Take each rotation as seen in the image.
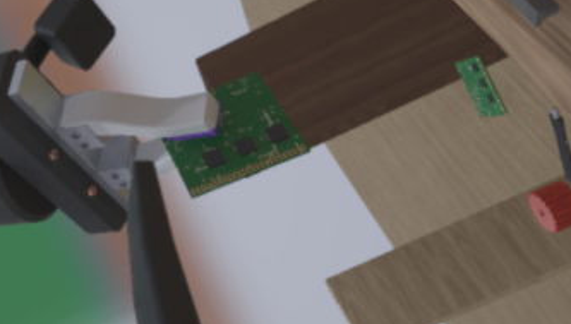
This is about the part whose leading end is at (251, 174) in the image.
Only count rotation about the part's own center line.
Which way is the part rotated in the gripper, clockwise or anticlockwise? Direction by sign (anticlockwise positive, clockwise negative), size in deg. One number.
-16

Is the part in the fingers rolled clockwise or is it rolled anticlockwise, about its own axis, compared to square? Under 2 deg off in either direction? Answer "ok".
Clockwise
